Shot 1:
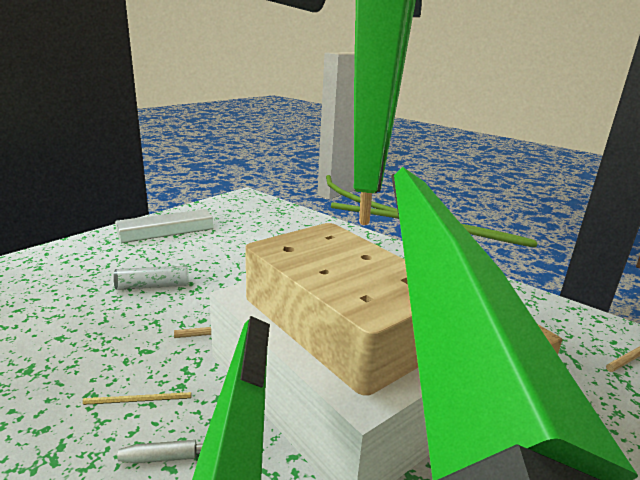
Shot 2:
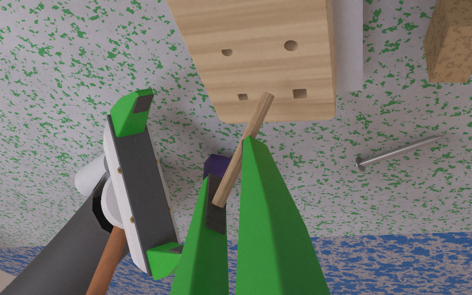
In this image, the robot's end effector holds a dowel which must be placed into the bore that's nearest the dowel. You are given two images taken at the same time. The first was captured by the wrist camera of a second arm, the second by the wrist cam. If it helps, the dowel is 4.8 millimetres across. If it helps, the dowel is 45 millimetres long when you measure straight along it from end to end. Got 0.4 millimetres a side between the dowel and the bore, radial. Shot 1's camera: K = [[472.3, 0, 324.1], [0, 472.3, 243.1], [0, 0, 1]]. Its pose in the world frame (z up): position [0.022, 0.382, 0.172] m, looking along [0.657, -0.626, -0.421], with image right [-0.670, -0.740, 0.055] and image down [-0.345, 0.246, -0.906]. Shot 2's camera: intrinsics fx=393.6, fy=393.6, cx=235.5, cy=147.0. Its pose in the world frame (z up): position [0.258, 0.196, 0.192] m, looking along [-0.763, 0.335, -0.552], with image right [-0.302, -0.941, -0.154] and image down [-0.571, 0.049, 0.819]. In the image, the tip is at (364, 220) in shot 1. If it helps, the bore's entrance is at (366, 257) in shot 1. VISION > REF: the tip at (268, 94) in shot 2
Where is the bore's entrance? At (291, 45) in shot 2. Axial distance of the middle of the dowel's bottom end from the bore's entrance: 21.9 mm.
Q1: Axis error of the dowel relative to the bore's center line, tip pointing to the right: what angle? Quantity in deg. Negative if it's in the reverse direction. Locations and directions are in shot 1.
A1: 0
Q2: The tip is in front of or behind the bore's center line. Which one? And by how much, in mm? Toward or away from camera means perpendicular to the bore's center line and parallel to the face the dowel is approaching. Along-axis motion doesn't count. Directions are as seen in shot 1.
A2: 7.4 mm in front
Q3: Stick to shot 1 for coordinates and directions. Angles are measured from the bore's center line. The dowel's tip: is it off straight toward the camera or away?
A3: Away, by 34°.
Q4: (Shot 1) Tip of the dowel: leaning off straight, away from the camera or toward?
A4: Away
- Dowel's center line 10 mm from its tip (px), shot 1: (365, 207)
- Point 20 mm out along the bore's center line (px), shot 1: (370, 219)
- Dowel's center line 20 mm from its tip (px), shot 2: (246, 142)
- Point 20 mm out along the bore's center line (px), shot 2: (286, 83)
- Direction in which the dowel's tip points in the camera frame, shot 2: [0.42, -0.91, 0.04]
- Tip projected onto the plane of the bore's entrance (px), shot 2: (274, 53)
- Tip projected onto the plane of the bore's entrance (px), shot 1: (360, 263)
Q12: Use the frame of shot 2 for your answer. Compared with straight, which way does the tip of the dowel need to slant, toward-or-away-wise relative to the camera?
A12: Away from the camera
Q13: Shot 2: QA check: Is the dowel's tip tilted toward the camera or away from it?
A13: The tip is tilted 30° toward the camera.
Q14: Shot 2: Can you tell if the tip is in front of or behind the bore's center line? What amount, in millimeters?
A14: 5.0 mm behind
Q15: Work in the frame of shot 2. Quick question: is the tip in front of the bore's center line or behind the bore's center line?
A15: Behind
